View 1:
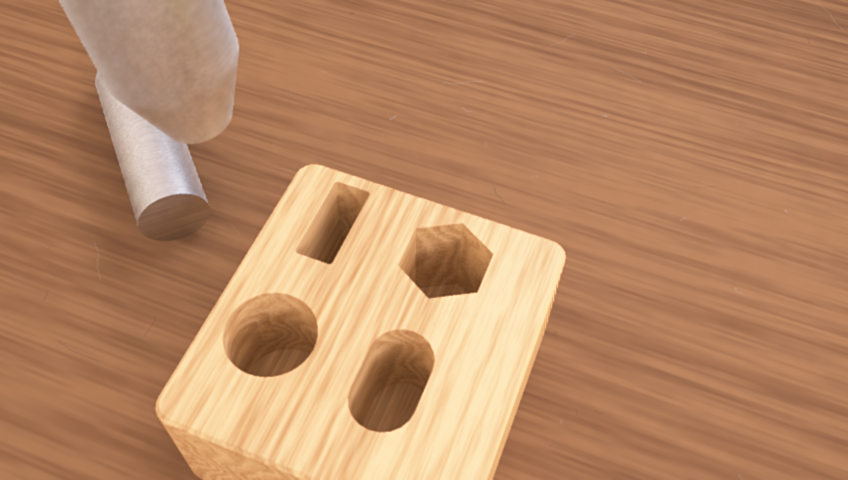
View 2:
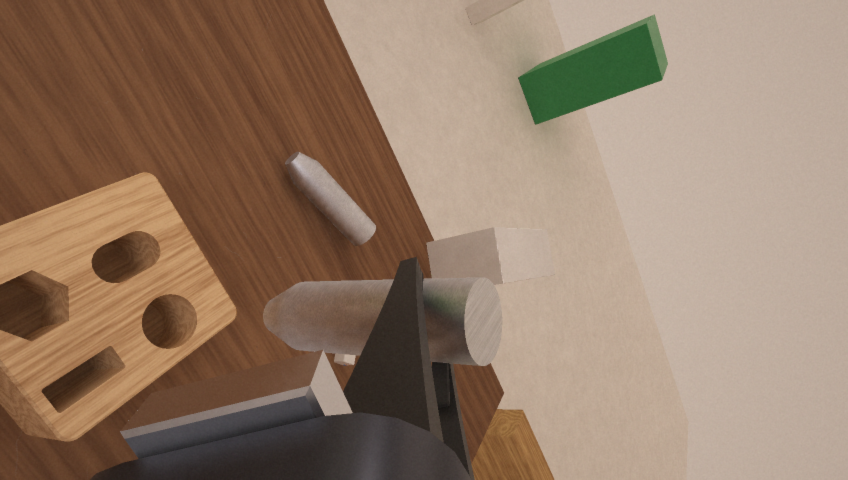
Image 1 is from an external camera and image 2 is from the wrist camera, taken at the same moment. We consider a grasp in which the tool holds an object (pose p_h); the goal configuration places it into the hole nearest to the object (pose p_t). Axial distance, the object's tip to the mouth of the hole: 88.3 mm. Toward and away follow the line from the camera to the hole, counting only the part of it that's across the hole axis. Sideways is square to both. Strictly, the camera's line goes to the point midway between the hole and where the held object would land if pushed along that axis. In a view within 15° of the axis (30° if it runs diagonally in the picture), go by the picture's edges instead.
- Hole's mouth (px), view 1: (270, 333)
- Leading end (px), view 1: (198, 118)
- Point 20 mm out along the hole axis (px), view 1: (260, 299)
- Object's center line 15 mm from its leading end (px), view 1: (173, 63)
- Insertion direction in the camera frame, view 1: [-0.02, 0.56, 0.83]
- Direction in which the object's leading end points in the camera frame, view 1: [0.11, 0.60, 0.79]
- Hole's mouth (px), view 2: (170, 321)
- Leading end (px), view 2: (277, 314)
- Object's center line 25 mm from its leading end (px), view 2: (322, 316)
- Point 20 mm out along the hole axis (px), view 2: (190, 317)
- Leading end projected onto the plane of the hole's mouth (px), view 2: (171, 331)
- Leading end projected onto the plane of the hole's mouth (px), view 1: (260, 321)

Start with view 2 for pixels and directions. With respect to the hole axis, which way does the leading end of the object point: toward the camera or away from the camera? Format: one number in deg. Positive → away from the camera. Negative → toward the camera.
-4

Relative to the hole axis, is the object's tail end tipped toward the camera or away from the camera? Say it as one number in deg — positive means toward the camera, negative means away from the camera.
-4

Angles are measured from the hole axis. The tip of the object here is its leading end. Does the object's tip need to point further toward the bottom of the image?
Yes

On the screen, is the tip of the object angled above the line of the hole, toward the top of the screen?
Yes

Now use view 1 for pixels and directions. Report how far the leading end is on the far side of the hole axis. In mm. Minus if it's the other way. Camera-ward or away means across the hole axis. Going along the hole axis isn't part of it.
4.8

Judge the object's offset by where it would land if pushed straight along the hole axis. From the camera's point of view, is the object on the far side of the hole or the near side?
The far side
